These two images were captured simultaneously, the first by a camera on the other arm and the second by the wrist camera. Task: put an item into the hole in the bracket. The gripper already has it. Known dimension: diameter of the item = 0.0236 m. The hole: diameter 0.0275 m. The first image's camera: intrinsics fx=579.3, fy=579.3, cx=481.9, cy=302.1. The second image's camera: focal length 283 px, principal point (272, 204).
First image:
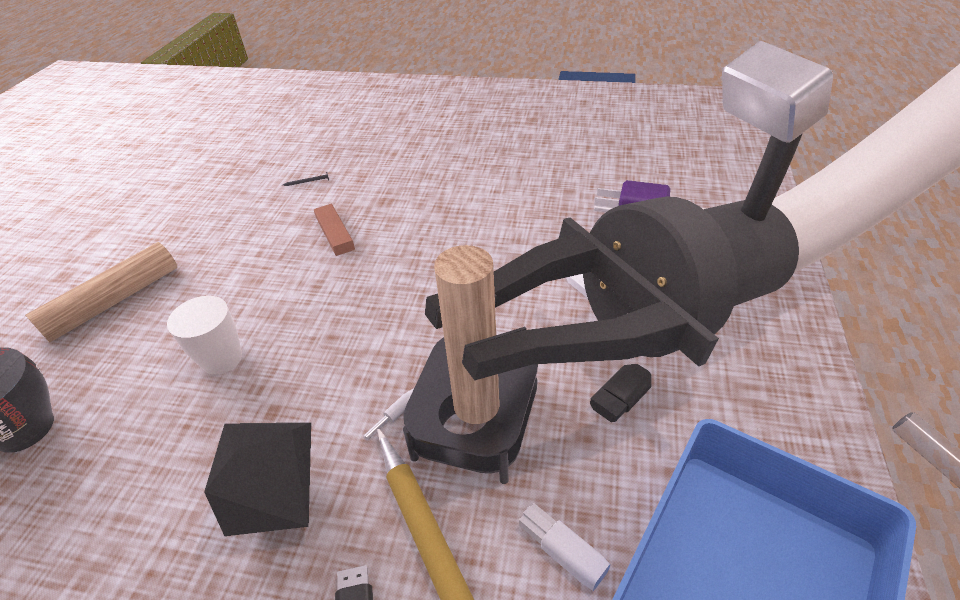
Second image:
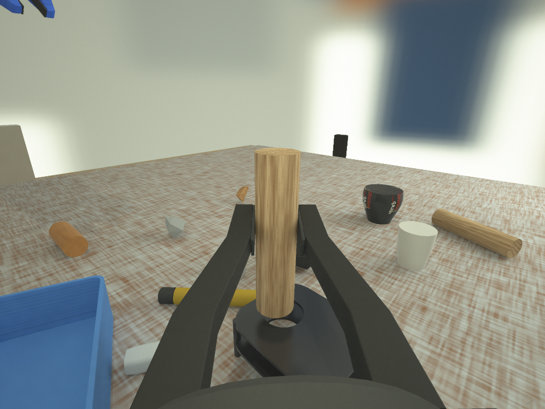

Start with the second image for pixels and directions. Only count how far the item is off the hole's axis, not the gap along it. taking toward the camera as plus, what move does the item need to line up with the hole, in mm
-5 mm
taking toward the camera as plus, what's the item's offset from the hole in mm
+5 mm
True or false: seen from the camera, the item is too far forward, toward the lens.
True
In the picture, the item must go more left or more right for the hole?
More right
